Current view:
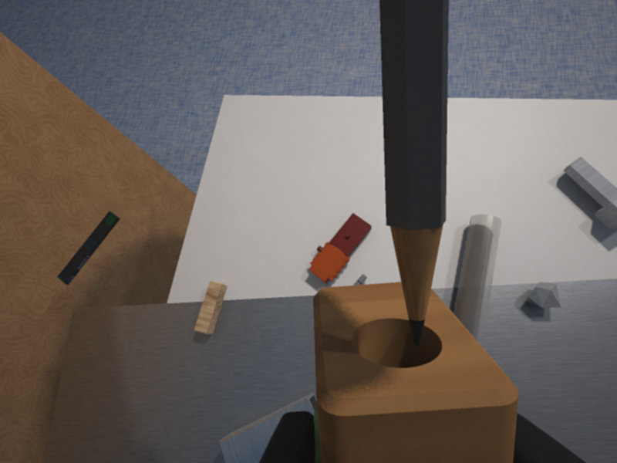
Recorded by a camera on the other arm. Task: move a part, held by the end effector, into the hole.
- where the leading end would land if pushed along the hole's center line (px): (417, 360)
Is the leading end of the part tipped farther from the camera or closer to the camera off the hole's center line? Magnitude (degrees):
closer, 1°
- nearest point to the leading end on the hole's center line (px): (395, 326)
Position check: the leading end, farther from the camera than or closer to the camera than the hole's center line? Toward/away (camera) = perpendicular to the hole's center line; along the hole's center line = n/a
closer
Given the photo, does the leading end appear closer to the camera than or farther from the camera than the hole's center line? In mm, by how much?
closer, 5 mm
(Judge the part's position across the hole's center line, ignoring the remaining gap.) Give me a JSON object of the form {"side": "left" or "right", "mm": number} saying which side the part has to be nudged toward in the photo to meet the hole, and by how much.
{"side": "left", "mm": 3}
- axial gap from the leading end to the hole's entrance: 2 mm
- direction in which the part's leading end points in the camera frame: [0.08, 0.97, 0.23]
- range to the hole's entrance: 5.7 cm
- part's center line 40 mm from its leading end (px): (414, 25)
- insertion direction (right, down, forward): [0.08, 0.97, 0.24]
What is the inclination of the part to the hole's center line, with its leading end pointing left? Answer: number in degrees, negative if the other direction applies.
0
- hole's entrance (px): (395, 340)
